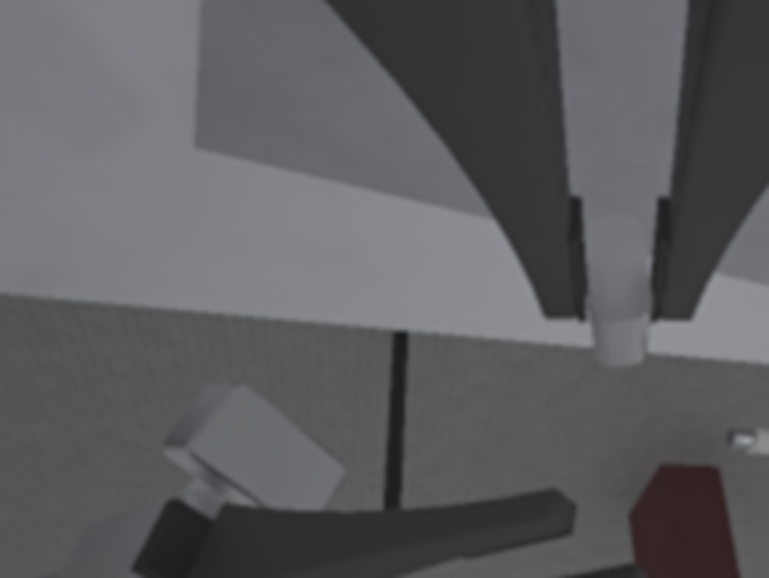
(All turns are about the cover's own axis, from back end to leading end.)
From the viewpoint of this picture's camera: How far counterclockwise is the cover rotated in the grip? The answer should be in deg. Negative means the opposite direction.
6
